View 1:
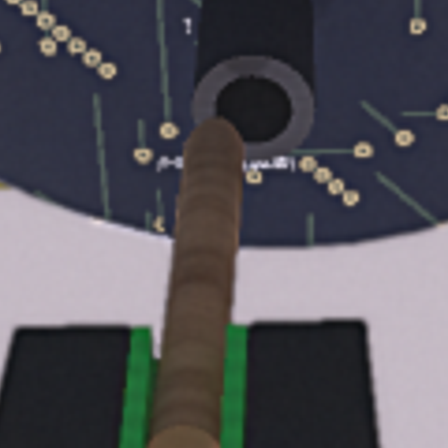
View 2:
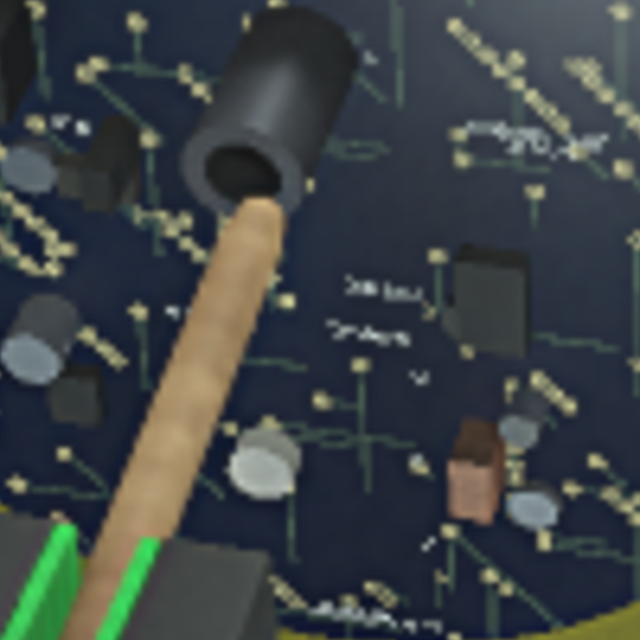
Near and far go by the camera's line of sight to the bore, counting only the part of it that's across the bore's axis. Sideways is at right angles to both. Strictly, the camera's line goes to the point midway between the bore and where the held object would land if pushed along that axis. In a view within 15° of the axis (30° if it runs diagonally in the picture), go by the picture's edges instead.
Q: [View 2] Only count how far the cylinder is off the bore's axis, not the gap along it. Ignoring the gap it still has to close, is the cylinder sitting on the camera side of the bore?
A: Yes
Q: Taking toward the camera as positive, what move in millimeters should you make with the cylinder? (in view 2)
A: -1.1 mm
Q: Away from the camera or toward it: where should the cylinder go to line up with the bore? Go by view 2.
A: Away from it
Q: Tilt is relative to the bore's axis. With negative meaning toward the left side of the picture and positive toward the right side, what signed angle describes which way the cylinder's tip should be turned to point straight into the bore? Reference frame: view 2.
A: +3°
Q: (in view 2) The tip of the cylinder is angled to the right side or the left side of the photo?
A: It is angled to the left side.
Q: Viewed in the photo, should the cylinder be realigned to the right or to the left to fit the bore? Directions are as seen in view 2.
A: Left
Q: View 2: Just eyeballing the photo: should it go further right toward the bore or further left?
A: It should go further left.
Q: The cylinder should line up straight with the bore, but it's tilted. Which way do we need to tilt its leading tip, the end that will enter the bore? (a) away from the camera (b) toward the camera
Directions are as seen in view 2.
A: a
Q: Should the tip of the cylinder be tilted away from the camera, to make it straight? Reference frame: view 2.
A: Yes
